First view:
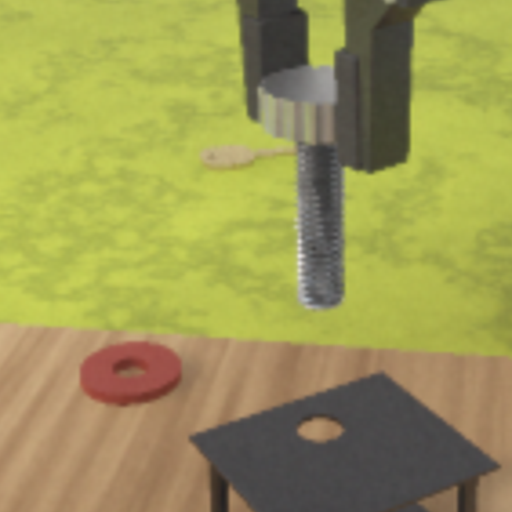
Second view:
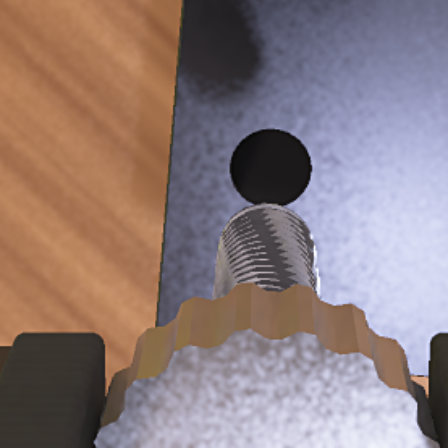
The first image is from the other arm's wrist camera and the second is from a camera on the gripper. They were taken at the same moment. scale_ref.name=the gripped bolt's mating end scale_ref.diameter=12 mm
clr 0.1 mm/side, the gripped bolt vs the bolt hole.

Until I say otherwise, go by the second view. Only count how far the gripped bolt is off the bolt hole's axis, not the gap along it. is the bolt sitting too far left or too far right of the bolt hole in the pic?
too far left

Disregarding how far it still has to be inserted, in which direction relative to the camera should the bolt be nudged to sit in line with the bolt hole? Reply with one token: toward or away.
away

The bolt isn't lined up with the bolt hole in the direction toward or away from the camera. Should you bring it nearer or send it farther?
Farther

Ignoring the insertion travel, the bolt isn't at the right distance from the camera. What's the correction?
Move it farther from the camera.
